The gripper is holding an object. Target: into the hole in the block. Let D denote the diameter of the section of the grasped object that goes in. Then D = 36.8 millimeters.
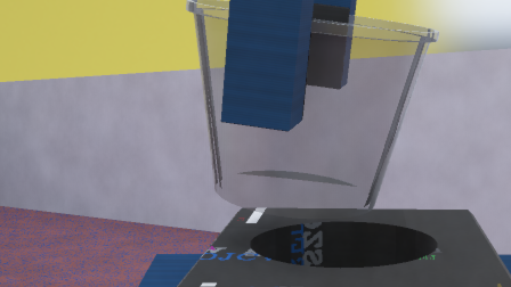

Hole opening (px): [343, 241]
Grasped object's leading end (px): [295, 194]
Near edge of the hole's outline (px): [347, 267]
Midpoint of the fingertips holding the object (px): [297, 99]
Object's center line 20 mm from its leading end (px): [304, 108]
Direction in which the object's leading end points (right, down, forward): [-0.12, 0.95, 0.28]
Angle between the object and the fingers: 0.2 degrees
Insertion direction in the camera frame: [-0.01, 0.98, 0.20]
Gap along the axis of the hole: 10.4 mm
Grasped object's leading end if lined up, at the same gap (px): [344, 197]
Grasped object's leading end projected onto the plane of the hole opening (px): [296, 238]
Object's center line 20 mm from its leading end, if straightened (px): [294, 107]

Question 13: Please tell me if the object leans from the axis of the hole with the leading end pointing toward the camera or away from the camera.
Away

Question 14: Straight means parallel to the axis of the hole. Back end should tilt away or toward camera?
away

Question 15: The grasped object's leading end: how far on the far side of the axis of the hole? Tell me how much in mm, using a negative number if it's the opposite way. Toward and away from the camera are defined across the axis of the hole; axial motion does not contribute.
4.0

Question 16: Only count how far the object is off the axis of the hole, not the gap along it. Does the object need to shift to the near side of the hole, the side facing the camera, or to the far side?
near
